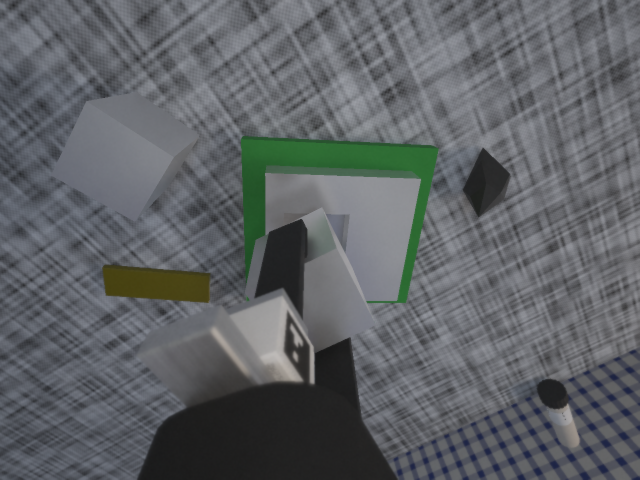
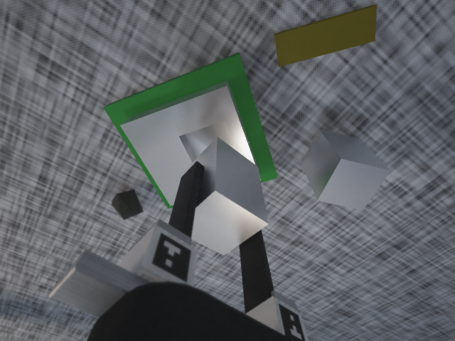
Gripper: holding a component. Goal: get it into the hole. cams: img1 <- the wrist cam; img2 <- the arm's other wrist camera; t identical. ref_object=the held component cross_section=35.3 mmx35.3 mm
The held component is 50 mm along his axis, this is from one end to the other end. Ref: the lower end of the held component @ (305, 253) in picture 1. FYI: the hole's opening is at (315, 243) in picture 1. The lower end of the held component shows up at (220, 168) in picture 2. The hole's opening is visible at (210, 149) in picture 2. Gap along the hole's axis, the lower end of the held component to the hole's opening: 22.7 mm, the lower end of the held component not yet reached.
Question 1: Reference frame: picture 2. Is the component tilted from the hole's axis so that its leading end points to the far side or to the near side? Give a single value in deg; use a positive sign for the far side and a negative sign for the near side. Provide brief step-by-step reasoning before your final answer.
Leading end at (220, 168)
50 mm back along its center line: (220, 226)
If it were straight, that would be at (216, 220)
The difference has a component of 5.6 px to the far side
At about 1.43 px/mm, that's 5.6 / 1.43 = 3.9 mm
Its back end leans asin(3.9 / 50) = 4° that way, so its leading end points to the near side
So: -4

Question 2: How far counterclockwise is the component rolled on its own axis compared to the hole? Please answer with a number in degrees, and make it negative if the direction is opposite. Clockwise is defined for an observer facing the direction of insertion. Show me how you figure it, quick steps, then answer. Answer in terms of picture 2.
Across its leading end, its midline runs from (200, 154) to (240, 181)
Matched to the hole, that would run from (210, 148) to (229, 187)
So it's rolled about 29° counterclockwise
So: 29

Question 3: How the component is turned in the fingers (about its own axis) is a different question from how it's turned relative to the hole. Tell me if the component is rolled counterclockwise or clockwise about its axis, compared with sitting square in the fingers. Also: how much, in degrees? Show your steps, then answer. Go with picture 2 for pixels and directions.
Across its leading end, its midline runs from (200, 154) to (240, 181)
Square in the fingers, that would run from (200, 154) to (239, 182)
So it's rolled about 2° counterclockwise
So: 2° counterclockwise

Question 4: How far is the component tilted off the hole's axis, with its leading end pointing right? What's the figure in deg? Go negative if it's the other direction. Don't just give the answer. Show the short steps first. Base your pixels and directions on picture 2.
Leading end at (220, 168)
50 mm back along its center line: (220, 226)
If it were straight, that would be at (216, 220)
The difference has a component of 4.4 px right
At about 1.96 px/mm, that's 4.4 / 1.96 = 2.2 mm
Its back end leans asin(2.2 / 50) = 3° that way, so its leading end points left
So: -3

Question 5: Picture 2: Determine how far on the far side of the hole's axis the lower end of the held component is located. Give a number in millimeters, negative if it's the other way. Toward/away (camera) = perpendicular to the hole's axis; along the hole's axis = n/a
1.7
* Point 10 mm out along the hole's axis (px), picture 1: (316, 251)
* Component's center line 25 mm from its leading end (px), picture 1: (308, 277)
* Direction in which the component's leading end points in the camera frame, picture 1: [-0.09, -0.36, 0.93]
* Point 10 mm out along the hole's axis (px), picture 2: (209, 155)
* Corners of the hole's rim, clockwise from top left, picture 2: (178, 136), (224, 120), (240, 162), (198, 174)
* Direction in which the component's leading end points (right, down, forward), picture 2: [-0.01, -0.60, 0.80]
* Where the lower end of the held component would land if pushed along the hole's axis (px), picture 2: (222, 153)
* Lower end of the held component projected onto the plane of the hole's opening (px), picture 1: (303, 234)
